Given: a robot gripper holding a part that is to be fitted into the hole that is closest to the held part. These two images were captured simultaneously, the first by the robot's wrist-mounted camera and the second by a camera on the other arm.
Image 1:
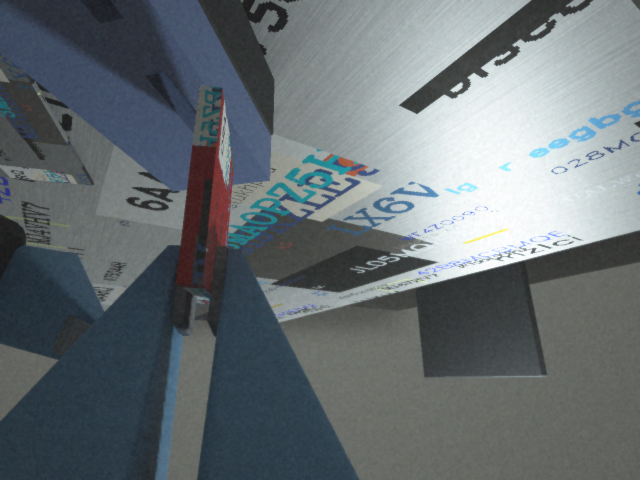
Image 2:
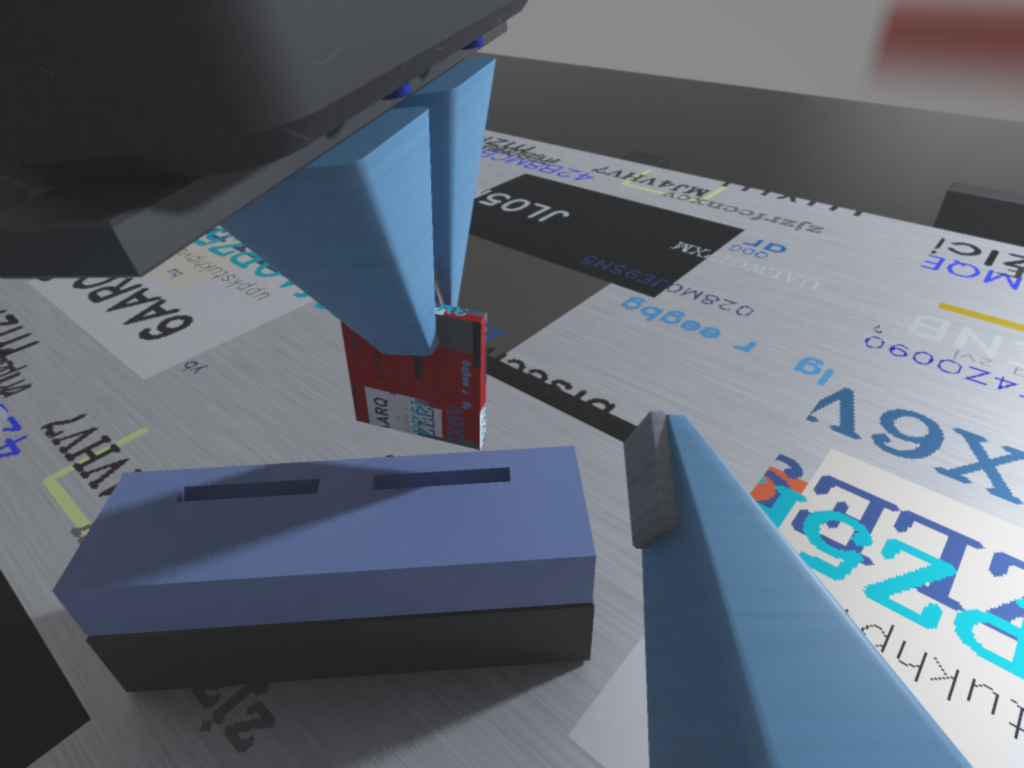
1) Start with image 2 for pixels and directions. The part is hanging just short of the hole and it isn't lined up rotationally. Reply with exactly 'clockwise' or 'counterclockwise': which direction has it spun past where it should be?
clockwise
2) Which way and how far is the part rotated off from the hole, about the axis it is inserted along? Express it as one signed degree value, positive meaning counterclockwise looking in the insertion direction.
-19°
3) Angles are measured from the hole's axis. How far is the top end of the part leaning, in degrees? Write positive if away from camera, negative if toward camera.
-4°
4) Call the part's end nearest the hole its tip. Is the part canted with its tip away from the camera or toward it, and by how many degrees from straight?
Tip away from the camera, 4°
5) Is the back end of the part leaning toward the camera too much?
Yes
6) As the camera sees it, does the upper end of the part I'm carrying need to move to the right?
No
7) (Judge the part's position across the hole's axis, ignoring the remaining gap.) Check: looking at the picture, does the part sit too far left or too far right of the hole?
Too far left
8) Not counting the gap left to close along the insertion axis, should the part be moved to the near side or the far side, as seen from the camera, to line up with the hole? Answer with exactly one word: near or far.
near
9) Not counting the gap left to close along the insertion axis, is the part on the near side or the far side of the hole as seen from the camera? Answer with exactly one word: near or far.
far
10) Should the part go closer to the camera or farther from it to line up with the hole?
Closer
